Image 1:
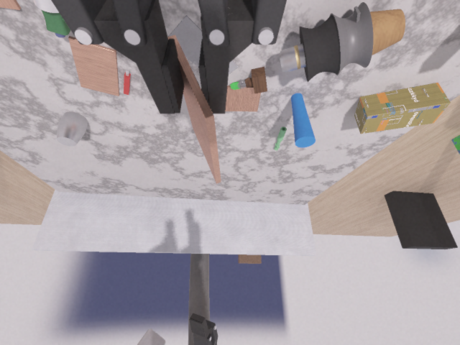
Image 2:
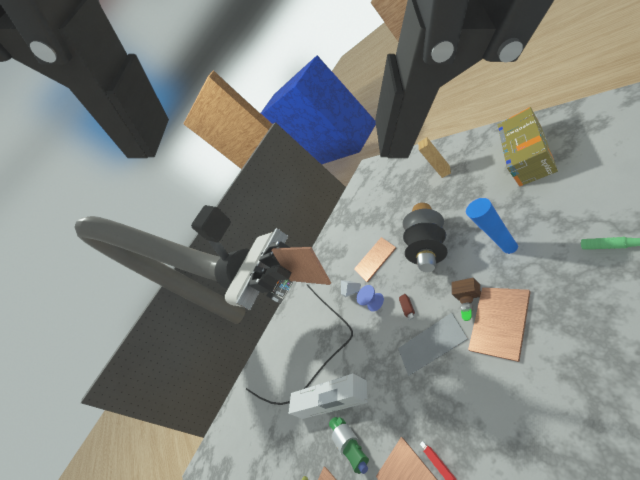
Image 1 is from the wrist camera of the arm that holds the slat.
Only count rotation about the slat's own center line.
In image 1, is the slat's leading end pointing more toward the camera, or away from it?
away
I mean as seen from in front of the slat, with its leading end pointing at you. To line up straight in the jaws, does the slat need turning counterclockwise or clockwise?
counterclockwise
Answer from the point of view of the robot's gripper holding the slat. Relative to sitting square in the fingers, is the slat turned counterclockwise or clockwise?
counterclockwise
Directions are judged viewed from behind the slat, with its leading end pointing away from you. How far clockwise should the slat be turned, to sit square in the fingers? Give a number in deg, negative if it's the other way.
23
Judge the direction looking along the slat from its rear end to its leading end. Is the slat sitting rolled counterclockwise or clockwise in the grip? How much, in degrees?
23 degrees counterclockwise
